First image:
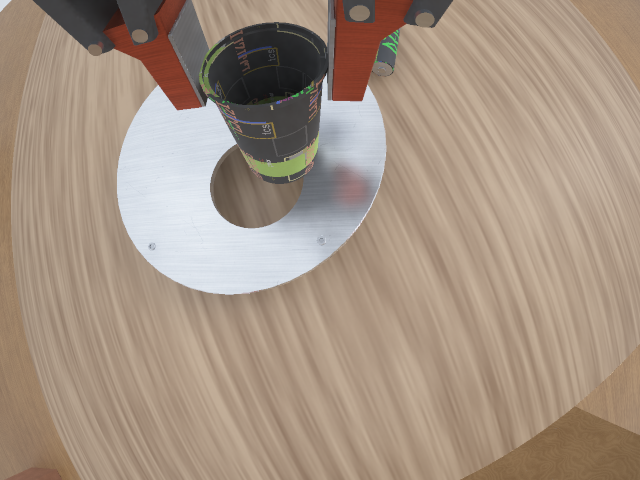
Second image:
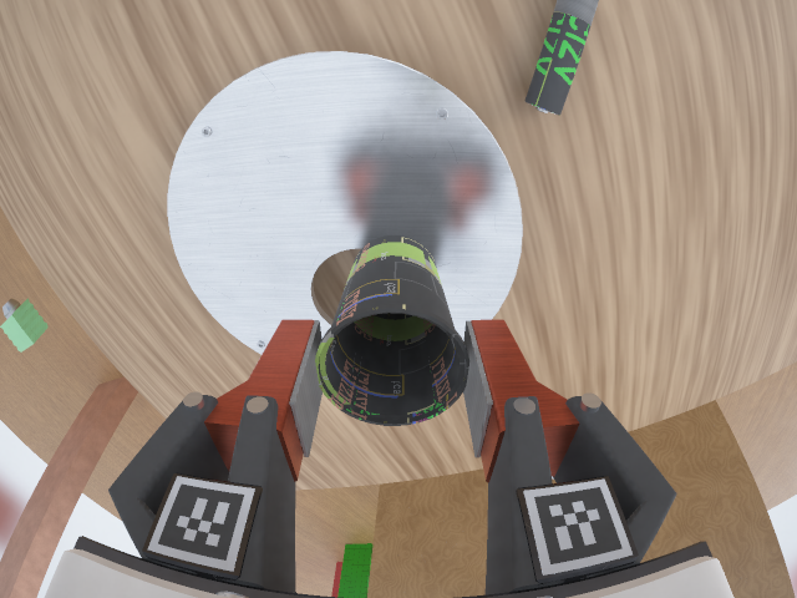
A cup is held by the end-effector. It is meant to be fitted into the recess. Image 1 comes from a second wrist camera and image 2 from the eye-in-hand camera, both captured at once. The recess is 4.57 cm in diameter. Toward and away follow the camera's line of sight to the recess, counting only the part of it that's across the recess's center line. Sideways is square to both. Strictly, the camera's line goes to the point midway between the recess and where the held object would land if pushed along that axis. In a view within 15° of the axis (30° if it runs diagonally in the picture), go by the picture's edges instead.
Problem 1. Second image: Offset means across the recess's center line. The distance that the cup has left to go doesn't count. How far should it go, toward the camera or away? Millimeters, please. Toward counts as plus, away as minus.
-14.9 mm
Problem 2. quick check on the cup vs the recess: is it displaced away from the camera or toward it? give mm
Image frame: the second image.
toward the camera, 14.9 mm
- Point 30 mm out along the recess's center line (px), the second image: (352, 346)
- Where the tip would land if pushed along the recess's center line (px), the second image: (394, 272)
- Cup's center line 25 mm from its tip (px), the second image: (393, 308)
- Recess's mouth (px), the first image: (254, 180)
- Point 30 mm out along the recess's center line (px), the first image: (234, 153)
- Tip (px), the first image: (282, 152)
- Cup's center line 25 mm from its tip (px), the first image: (275, 120)
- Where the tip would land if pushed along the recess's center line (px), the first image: (282, 154)
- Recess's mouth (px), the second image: (364, 297)
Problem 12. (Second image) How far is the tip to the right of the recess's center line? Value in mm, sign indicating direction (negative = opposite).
10.2
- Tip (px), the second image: (394, 274)
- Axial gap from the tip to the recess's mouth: 2.1 mm
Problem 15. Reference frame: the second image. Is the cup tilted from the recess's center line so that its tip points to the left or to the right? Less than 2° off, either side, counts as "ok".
Left
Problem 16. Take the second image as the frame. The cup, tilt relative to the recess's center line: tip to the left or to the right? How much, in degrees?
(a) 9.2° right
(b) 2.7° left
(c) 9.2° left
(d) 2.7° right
b
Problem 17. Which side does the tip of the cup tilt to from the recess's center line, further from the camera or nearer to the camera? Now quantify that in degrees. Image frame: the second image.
6.4° further
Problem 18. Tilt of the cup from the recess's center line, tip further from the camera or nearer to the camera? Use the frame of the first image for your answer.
Nearer
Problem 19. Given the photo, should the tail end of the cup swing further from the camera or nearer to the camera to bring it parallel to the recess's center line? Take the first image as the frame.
Nearer
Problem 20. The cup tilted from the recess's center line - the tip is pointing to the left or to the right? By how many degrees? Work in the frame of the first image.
6.2° left
